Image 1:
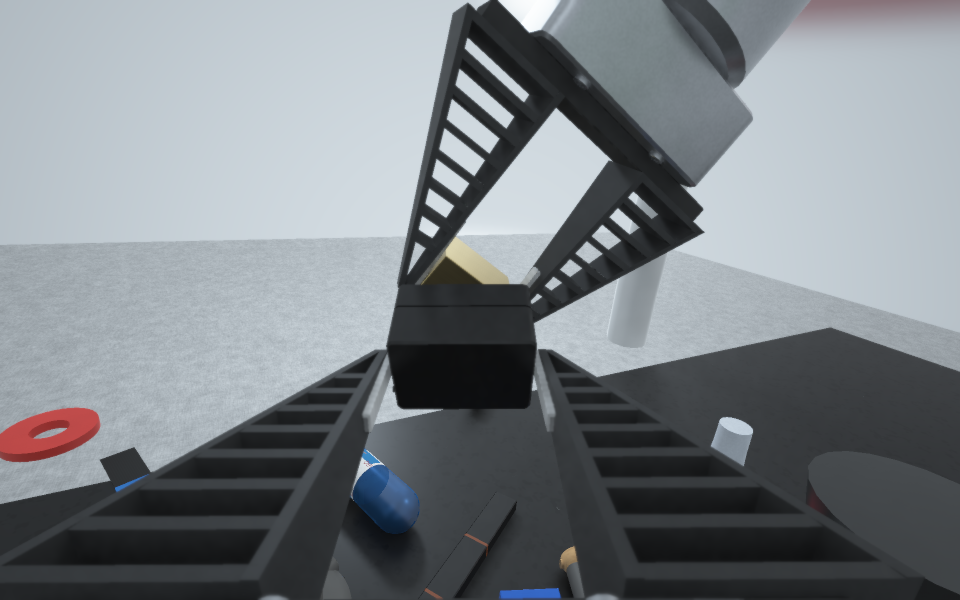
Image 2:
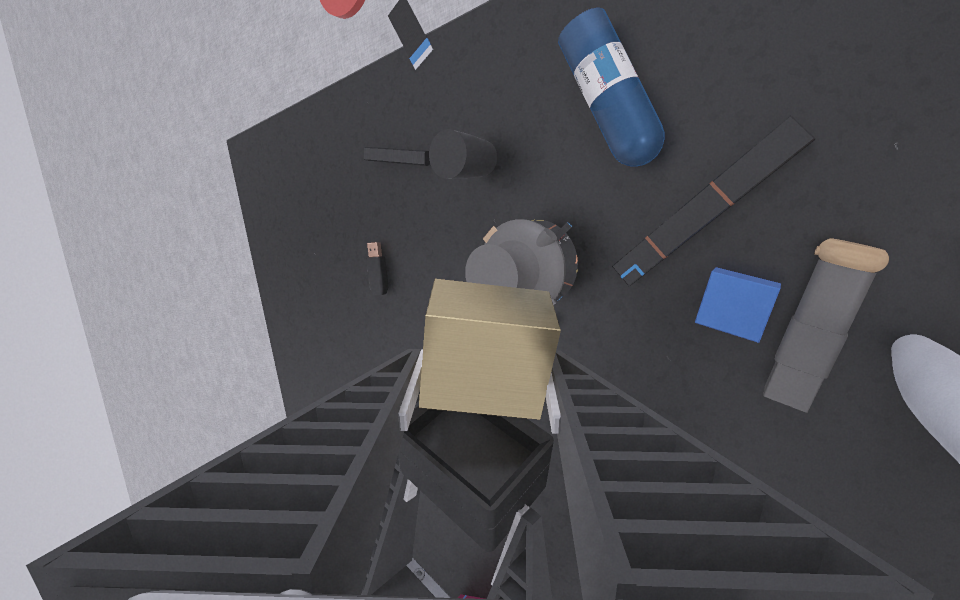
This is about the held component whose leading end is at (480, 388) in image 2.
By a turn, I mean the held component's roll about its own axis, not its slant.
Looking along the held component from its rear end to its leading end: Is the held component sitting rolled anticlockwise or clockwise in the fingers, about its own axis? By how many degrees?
Anticlockwise, 2 degrees
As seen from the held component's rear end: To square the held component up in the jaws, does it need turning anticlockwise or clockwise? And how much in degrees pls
Clockwise, 2 degrees
